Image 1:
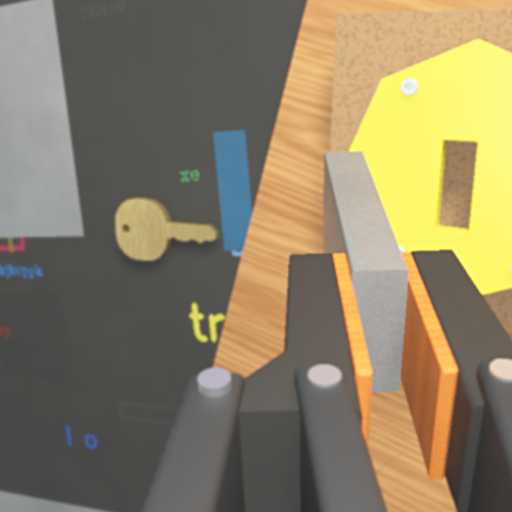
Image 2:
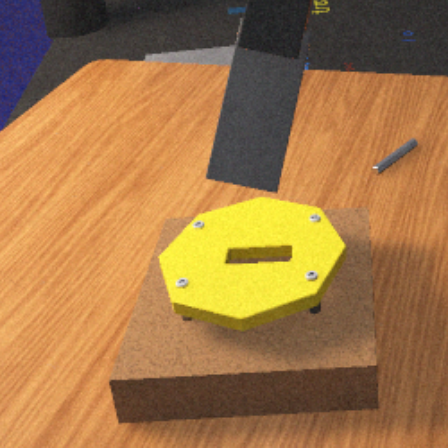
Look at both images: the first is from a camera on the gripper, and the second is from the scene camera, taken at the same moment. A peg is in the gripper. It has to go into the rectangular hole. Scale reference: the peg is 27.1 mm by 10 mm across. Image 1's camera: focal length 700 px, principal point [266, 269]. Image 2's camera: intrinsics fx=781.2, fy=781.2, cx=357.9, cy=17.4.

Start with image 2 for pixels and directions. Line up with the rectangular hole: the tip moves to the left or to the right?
Right
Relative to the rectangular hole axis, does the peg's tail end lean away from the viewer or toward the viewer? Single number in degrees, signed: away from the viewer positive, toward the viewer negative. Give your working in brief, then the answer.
If it were straight, the peg would be seen about 57° from end-on
It's seen about 81° from end-on
Its tail end leans 81 - 57 = 24° away from the viewer, so its tip points toward the viewer
Answer: 24
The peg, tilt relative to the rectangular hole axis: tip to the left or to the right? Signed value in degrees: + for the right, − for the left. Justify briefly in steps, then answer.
Tip at [242, 183]
30 mm back along its center line: [259, 105]
If it were straight, that would be at [233, 113]
The difference has a component of 27.6 px to the right
At about 2.73 px/mm, that's 27.6 / 2.73 = 10.1 mm
Its tail end leans asin(10.1 / 30) = 20° that way, so its tip points to the left
Answer: -20
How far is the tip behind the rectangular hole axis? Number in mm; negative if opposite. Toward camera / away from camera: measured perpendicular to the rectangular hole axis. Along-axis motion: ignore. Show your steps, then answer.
Tip at [242, 183], rectangular hole at [259, 254]
Gap along the axis ≈ 48.2 mm
Pushed straight in, it lands at [255, 286]
Its miss has a component of 31.6 px toward the viewer
Scale that way ≈ 1.58 px/mm
Offset = 31.6 / 1.58 = 20.0 mm
Answer: -20.0
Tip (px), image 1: [342, 201]
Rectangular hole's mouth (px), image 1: [455, 186]
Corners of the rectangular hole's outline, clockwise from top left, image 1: [442, 140], [477, 141], [468, 232], [434, 229]
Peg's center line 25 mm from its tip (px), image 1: [353, 245]
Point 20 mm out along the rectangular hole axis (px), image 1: [442, 193]
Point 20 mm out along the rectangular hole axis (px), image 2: [254, 214]
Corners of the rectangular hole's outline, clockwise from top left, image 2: [228, 247], [292, 244], [291, 260], [224, 264]
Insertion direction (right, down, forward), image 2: [0.06, 0.93, 0.37]
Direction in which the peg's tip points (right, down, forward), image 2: [-0.21, 0.98, -0.08]
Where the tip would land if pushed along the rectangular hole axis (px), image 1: [391, 183]
